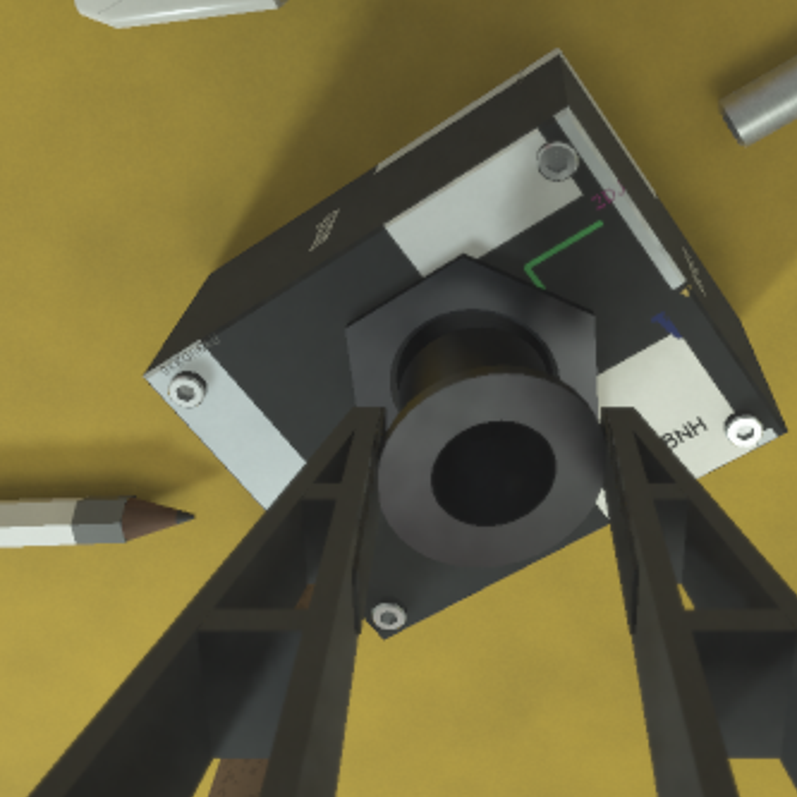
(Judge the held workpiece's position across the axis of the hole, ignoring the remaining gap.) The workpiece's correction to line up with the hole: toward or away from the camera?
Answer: Away
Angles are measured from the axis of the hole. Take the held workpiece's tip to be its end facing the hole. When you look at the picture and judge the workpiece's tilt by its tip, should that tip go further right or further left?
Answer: The tip should go further right.
